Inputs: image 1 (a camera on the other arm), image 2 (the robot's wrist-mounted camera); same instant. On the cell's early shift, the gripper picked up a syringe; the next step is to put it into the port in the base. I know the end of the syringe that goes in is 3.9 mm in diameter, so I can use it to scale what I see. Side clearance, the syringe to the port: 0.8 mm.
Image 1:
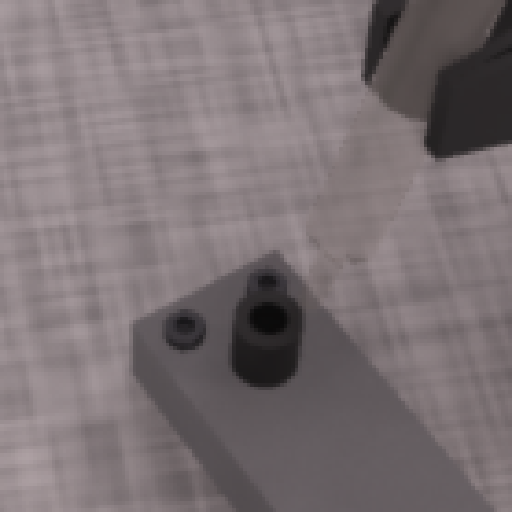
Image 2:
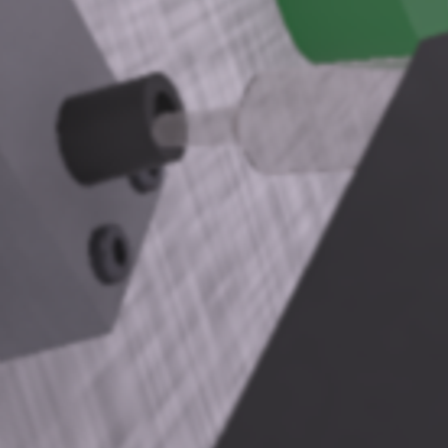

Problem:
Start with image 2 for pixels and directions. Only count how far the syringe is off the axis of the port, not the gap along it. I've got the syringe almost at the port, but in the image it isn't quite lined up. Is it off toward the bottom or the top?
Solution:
bottom
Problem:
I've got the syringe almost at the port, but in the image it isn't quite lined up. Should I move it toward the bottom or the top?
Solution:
top
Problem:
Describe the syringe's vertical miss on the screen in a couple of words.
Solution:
Too far down
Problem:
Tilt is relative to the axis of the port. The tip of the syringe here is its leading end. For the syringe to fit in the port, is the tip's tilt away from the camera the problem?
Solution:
Yes
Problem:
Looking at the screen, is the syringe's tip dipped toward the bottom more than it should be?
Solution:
No
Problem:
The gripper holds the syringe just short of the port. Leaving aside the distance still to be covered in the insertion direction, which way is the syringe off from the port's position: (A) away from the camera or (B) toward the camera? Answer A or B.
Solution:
B
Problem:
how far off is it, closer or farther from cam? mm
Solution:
closer, 5 mm
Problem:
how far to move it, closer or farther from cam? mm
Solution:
farther, 5 mm
